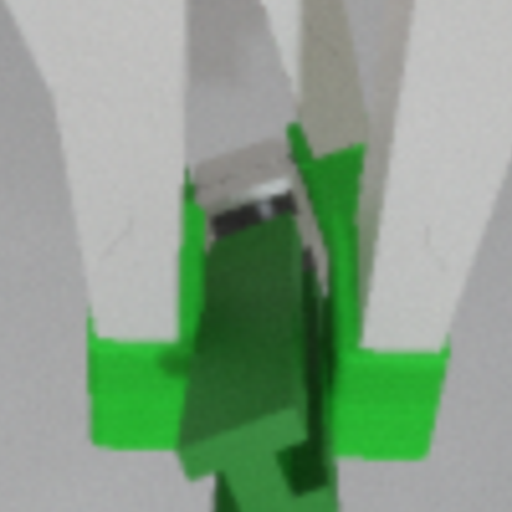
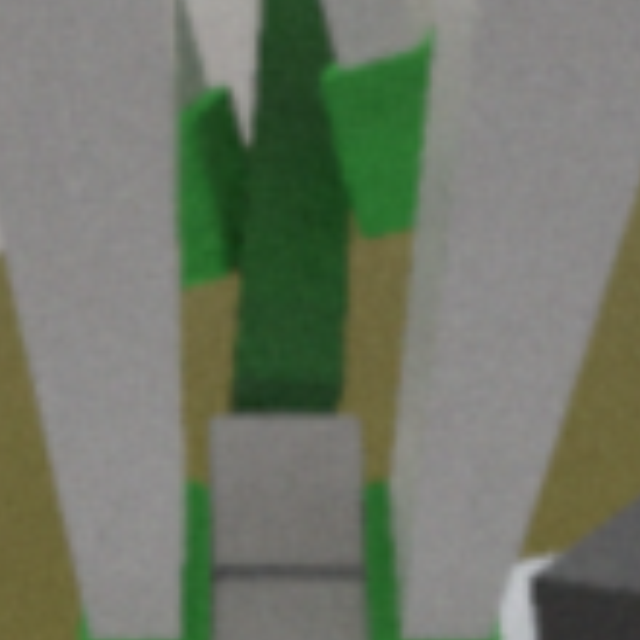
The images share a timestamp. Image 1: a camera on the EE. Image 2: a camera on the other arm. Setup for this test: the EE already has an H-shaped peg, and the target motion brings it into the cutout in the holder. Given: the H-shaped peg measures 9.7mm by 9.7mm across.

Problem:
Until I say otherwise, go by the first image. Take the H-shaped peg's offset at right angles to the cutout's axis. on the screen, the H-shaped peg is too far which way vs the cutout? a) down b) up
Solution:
a
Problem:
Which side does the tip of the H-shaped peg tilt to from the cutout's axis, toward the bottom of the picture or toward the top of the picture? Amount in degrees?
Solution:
Up, 4 degrees
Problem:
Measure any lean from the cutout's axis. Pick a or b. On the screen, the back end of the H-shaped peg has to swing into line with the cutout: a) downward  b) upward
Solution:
b
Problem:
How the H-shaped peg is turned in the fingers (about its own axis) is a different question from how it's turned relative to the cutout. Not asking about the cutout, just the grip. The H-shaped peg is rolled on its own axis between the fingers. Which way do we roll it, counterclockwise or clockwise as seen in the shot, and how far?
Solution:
Clockwise, 25°
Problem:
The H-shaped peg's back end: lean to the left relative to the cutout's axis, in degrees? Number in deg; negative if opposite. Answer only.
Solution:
2
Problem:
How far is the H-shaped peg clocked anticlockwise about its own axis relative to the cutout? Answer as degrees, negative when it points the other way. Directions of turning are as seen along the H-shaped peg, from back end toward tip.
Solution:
4
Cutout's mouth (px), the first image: (263, 244)
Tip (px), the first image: (266, 266)
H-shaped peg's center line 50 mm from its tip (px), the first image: (261, 411)
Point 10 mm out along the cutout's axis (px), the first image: (266, 259)
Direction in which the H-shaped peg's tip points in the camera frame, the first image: [0.05, -0.36, 0.93]
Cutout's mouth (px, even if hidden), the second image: (282, 462)
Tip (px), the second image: (284, 416)
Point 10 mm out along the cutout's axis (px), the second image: (281, 370)
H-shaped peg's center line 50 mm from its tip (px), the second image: (306, 33)
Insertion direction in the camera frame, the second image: [0.00, 0.90, -0.44]
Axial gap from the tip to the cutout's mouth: 6.0 mm
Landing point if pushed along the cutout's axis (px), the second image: (285, 472)
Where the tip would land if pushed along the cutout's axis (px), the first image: (265, 257)
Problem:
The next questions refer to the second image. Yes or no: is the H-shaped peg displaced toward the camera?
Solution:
No
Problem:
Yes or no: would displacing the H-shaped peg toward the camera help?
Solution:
Yes
